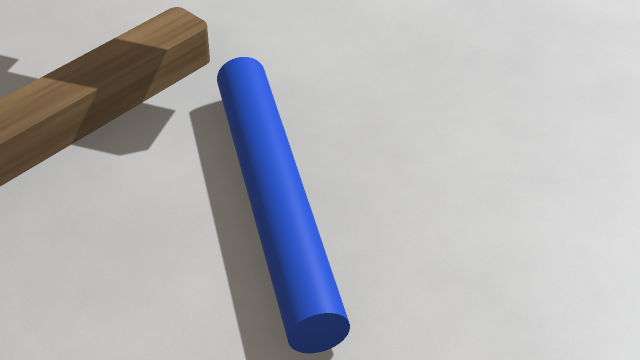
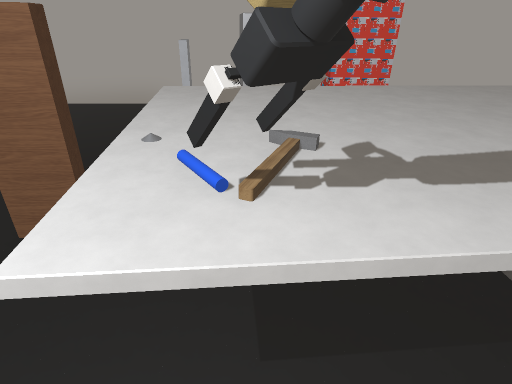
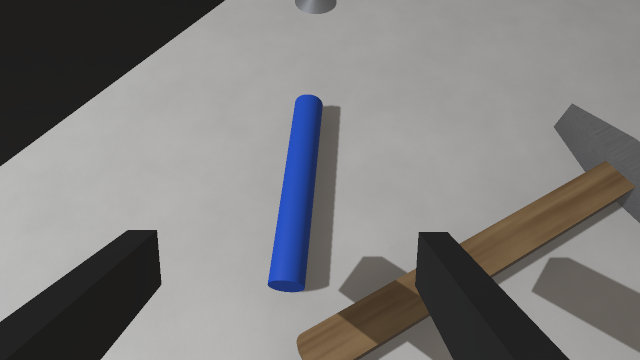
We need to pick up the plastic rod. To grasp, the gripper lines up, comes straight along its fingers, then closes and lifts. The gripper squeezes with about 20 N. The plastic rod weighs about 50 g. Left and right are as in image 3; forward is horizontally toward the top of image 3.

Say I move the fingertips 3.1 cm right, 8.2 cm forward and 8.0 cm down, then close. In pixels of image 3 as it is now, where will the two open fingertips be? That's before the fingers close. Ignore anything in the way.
(272, 185) and (419, 186)

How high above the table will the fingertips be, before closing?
1.5 cm

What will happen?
It's held firmly, and lifts cleanly.

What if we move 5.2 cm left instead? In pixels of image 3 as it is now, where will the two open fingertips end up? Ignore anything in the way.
(25, 255) and (283, 257)

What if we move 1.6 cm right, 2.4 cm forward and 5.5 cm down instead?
(233, 252) and (416, 253)

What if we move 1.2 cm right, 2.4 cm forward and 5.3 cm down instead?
(226, 250) and (411, 251)

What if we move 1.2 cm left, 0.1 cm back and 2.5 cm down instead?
(151, 280) and (377, 281)
